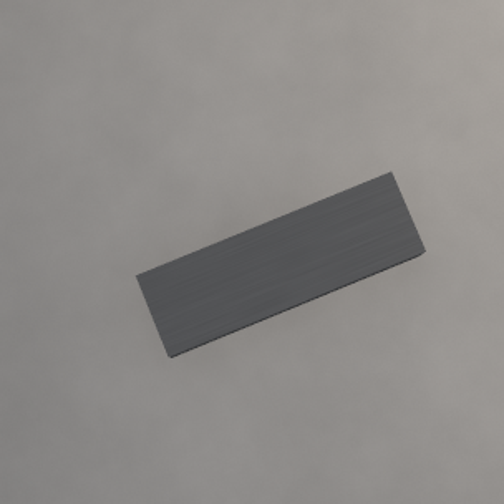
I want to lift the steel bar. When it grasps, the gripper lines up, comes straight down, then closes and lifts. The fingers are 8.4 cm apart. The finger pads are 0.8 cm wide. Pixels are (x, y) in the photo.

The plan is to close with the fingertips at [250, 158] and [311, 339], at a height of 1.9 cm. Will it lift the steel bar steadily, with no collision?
No
